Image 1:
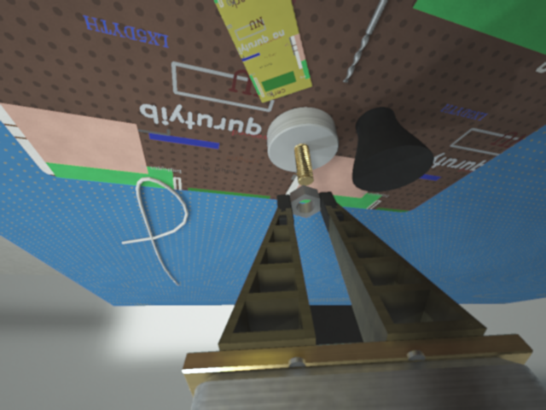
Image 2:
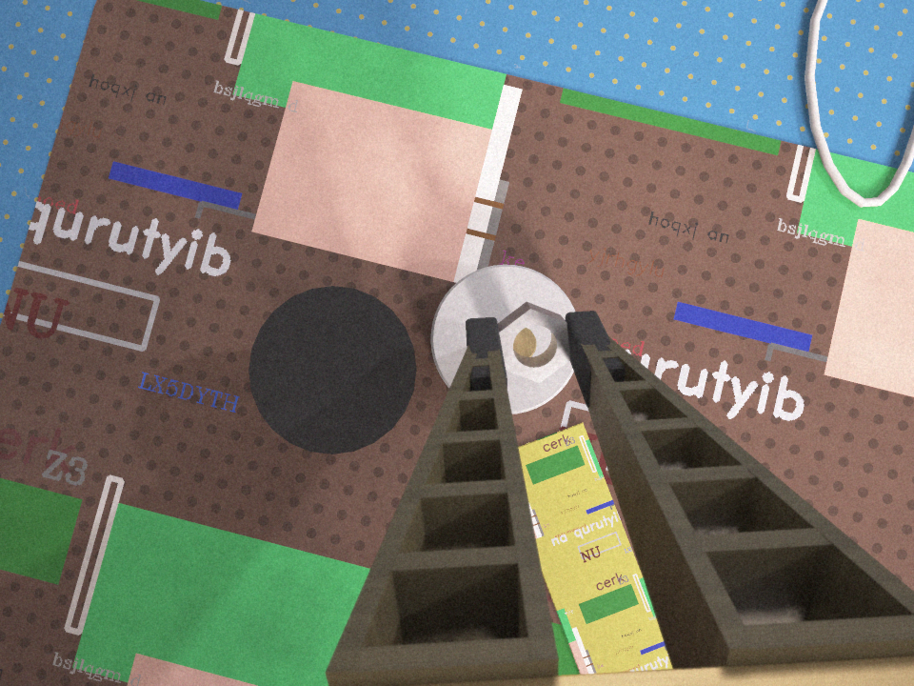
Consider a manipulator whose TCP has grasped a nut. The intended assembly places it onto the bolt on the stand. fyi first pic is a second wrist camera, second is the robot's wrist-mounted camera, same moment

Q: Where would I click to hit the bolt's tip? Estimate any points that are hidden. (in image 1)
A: (305, 181)
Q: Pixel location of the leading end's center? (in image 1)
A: (303, 196)
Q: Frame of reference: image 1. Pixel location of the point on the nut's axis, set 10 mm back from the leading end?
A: (305, 206)
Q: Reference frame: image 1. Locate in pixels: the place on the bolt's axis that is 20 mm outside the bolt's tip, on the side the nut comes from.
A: (308, 205)
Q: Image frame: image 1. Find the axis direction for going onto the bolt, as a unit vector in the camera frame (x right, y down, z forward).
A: [-0.04, -0.87, 0.49]
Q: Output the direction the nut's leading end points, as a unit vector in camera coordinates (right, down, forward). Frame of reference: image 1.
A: [-0.03, -0.67, 0.74]
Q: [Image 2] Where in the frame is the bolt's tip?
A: (518, 343)
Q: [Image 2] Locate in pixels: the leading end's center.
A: (530, 337)
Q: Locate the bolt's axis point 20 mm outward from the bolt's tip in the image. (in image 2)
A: (525, 339)
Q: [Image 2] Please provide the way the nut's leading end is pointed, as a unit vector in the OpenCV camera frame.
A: [-0.01, -0.27, 0.96]
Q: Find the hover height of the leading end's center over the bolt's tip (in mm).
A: 12.1
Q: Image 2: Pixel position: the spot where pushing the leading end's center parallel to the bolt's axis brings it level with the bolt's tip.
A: (526, 339)
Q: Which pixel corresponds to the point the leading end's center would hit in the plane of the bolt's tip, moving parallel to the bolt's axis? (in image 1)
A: (302, 182)
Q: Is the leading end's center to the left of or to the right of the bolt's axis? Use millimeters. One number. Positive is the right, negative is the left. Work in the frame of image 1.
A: -2.7
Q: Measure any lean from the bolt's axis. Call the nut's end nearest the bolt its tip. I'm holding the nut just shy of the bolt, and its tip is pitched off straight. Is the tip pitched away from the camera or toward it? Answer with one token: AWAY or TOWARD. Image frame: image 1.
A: AWAY
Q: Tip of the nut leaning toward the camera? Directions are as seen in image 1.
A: No
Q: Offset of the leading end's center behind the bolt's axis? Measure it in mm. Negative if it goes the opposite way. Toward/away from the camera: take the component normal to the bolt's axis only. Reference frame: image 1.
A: 0.8
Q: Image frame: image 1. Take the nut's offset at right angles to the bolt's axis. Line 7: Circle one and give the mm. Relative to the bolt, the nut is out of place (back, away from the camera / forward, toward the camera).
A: Back, away from the camera, 0.8 mm
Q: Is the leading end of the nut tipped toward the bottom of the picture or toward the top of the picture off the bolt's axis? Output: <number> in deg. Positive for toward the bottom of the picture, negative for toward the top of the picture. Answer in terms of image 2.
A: -19
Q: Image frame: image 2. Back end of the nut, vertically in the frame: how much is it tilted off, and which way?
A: 19°, down
